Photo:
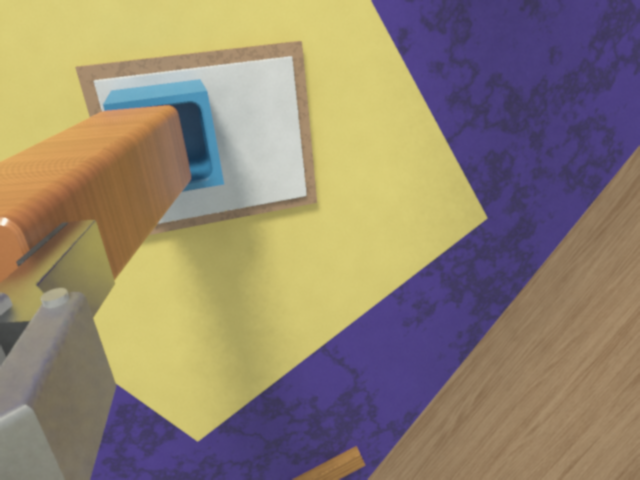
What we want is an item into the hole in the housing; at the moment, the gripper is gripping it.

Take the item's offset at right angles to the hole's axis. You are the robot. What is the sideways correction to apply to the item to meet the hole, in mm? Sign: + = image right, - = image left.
+10.4 mm

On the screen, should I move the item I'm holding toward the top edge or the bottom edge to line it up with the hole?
bottom

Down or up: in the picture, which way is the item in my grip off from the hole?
up

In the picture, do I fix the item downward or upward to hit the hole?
Fix it downward in the picture.

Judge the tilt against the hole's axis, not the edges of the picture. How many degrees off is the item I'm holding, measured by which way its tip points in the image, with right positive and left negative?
17°
